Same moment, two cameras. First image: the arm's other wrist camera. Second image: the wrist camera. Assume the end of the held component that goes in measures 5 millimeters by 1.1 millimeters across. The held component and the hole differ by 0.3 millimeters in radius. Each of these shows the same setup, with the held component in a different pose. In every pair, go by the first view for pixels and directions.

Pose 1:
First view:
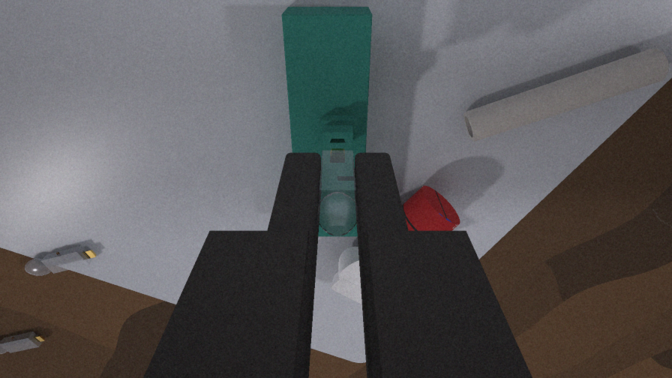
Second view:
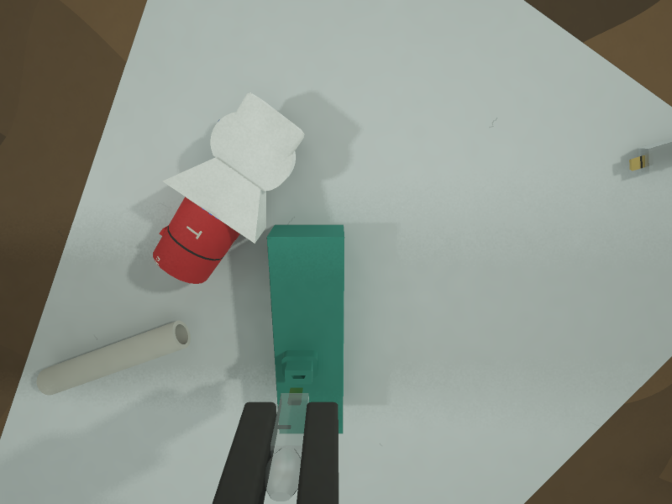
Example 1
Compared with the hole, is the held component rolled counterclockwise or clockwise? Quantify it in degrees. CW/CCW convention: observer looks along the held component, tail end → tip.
0°
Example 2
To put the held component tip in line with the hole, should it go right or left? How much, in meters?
0.0000 m
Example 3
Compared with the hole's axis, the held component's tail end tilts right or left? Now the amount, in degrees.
0°
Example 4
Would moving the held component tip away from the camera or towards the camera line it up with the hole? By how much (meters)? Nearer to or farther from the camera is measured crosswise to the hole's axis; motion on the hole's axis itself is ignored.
0.0000 m
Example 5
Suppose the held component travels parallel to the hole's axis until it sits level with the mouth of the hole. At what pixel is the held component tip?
(337, 140)
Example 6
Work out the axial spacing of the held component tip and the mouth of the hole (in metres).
0.0068 m

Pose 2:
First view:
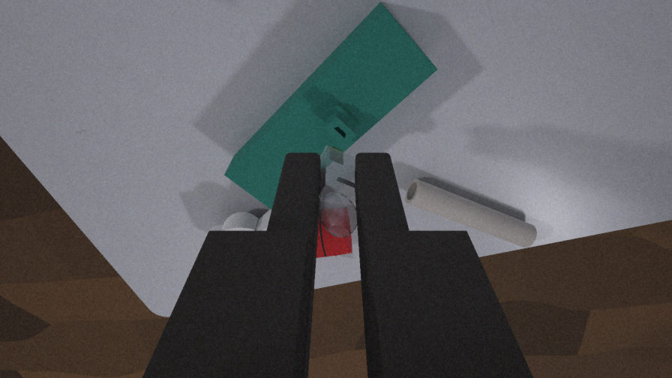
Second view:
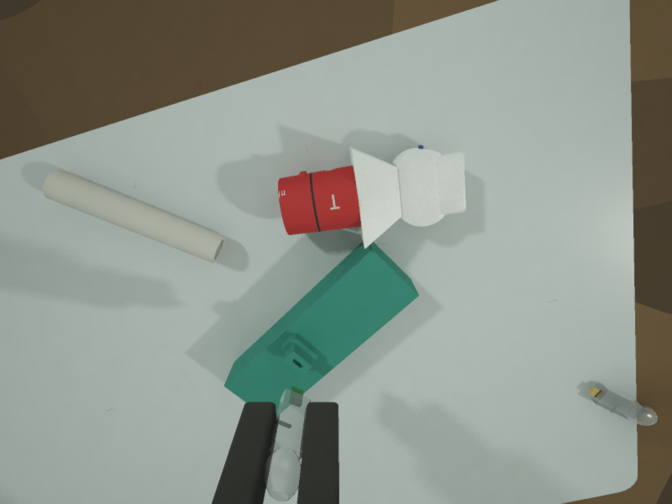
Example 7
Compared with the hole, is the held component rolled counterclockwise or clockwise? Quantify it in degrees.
counterclockwise, 19°
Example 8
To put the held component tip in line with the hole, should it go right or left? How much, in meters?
right, 0.0014 m
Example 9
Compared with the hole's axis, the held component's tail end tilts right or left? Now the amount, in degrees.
right, 1°
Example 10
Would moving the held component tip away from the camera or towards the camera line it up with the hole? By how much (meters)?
away, 0.0004 m
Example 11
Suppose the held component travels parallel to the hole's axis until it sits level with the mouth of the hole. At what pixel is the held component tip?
(337, 130)
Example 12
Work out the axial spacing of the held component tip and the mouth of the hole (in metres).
0.0152 m

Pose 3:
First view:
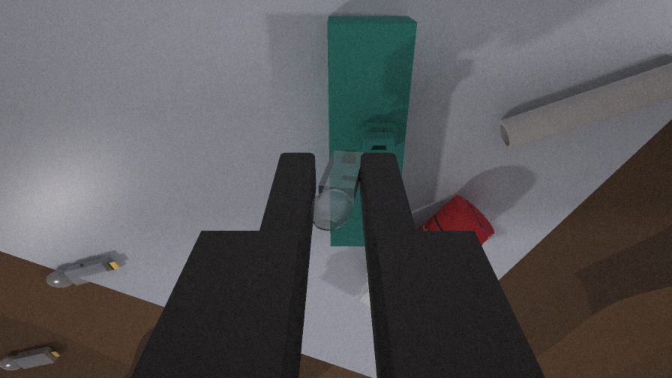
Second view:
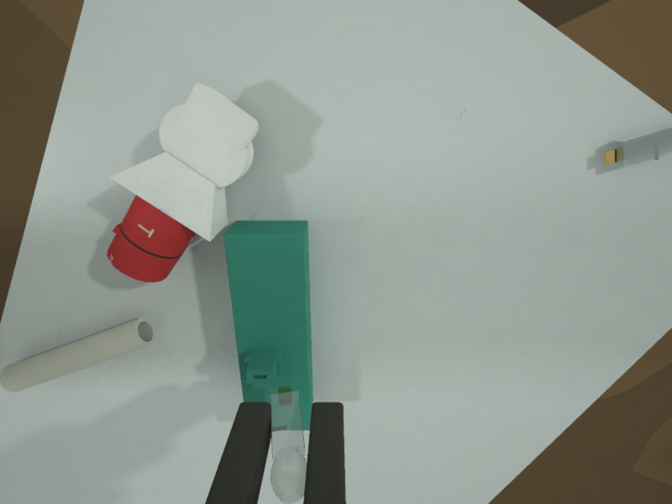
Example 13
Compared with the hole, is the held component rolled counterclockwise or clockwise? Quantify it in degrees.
0°
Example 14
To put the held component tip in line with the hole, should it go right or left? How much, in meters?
right, 0.0100 m
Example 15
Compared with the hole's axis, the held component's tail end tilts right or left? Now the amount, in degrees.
left, 10°
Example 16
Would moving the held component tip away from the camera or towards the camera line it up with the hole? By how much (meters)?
away, 0.0027 m
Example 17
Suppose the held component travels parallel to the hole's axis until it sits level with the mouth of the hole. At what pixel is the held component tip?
(350, 145)
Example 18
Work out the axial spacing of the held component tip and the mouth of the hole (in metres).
0.0050 m

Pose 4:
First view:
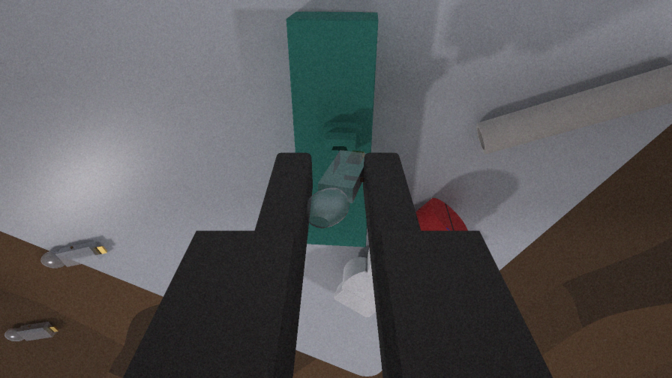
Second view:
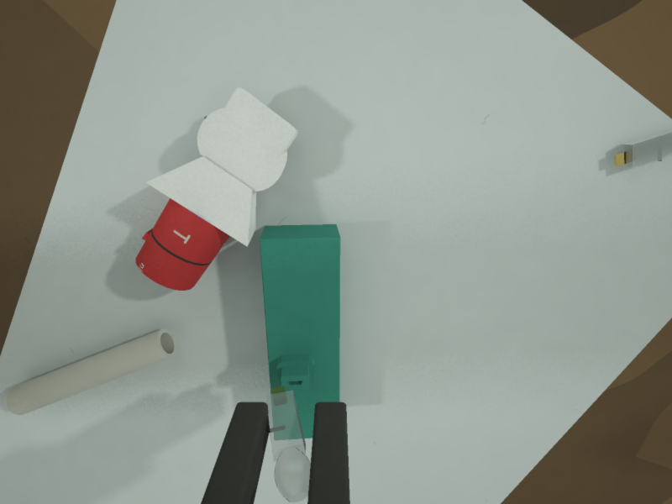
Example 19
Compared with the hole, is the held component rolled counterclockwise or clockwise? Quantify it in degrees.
0°
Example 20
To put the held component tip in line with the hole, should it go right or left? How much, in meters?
left, 0.0066 m
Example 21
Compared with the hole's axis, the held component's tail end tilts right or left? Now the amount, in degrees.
left, 11°
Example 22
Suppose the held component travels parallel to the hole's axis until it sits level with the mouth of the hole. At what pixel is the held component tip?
(358, 149)
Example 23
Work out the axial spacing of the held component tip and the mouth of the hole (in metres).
0.0024 m

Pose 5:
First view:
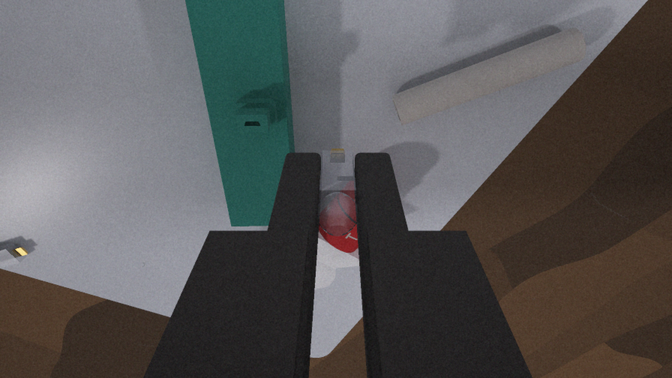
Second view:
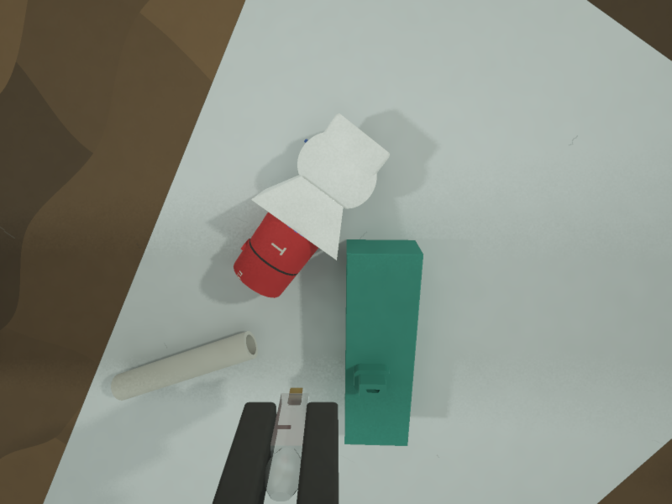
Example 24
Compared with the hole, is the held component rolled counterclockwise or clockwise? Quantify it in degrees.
0°
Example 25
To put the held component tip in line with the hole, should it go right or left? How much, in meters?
left, 0.0305 m
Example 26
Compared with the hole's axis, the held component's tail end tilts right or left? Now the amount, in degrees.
left, 2°
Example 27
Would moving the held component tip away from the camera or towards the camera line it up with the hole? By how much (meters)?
towards, 0.0007 m
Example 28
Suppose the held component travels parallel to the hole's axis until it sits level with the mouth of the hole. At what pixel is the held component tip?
(336, 139)
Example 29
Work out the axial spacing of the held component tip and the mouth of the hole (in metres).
0.0077 m

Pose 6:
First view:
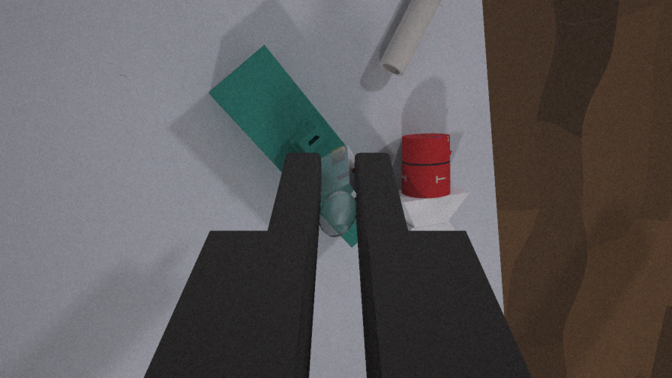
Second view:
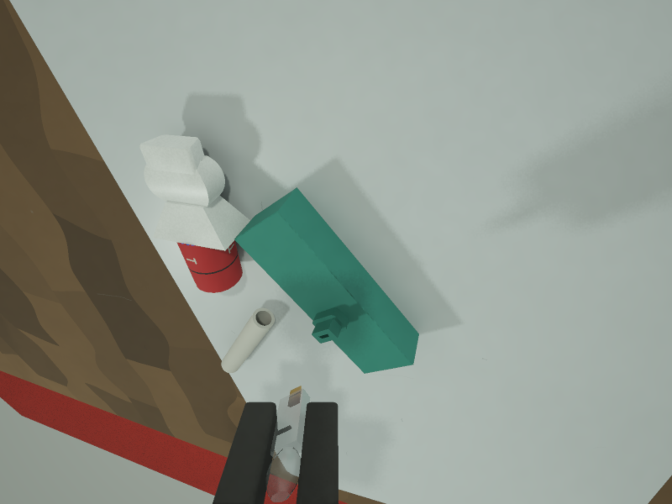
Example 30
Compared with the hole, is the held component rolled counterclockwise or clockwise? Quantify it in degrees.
clockwise, 6°
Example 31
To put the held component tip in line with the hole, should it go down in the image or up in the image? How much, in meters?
up, 0.0005 m
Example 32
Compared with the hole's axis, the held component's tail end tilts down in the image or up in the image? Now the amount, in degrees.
down, 26°
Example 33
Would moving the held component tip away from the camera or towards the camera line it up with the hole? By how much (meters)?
towards, 0.0019 m
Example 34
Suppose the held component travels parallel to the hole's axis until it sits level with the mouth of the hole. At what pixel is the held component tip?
(317, 142)
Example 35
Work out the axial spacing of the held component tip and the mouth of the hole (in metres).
0.0271 m
